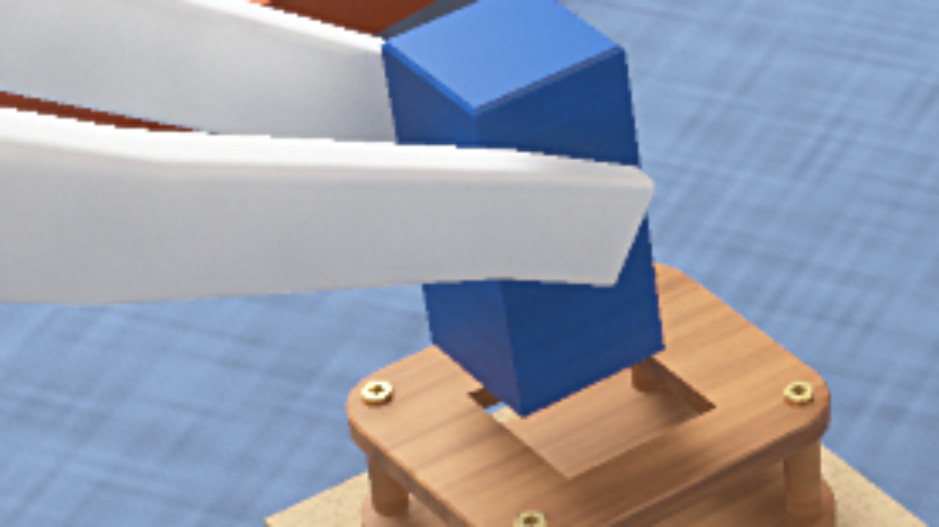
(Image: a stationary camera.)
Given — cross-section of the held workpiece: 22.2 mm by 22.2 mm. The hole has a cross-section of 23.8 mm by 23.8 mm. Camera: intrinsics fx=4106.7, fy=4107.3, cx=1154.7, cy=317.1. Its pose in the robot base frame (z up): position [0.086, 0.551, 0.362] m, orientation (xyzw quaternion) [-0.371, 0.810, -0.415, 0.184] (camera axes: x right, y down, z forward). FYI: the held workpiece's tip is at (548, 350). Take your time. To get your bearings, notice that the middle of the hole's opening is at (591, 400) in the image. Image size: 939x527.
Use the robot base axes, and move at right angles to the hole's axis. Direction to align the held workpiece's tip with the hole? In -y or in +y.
-y
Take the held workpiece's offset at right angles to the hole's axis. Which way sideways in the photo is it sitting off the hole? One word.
left
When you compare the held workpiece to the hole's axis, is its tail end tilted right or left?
Left
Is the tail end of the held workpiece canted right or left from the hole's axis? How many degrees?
Left, 3°
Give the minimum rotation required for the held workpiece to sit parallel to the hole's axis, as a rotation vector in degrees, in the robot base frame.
[2, -2, 0]
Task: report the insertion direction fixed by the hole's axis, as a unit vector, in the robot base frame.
[0.00, 0.00, -1.00]
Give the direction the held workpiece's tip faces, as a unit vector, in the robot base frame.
[-0.03, -0.04, -1.00]
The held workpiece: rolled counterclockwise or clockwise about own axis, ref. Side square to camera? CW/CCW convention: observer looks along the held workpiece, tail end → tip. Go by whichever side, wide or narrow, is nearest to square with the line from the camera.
Counterclockwise
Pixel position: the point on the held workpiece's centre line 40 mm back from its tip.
(509, 96)
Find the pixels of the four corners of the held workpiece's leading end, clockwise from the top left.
(439, 347), (572, 284), (658, 353), (524, 418)
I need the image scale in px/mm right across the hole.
7.6
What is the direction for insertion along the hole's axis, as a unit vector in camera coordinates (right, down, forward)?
[-0.01, 0.81, 0.59]
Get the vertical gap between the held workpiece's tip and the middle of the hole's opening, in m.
0.007 m
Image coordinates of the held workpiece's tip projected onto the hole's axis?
(587, 355)
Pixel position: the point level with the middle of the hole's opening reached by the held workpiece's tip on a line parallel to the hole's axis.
(553, 395)
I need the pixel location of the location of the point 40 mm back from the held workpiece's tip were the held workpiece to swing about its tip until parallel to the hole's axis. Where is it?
(524, 95)
